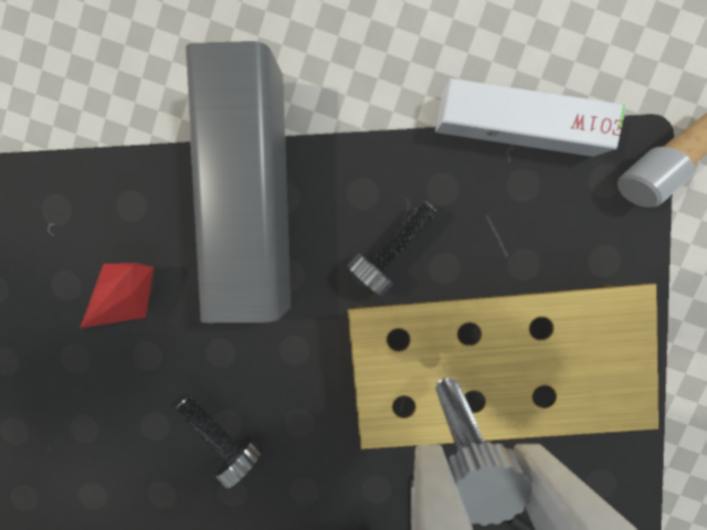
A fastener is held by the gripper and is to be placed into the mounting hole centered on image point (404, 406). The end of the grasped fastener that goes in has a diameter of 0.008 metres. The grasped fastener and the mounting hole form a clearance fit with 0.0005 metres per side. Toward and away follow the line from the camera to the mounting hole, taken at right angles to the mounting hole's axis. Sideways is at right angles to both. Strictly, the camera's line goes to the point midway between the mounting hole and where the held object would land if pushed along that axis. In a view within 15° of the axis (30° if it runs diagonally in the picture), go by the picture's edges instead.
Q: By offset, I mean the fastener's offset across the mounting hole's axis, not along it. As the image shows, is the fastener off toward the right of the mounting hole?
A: Yes

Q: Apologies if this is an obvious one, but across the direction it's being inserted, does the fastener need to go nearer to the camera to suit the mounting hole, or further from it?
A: further

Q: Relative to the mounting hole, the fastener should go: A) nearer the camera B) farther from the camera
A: B

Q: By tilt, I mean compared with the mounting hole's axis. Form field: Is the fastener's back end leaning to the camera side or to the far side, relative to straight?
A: The back end leans 14° to the far side.

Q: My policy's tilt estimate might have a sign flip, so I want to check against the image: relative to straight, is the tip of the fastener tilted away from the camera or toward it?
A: The tip is tilted toward the camera.
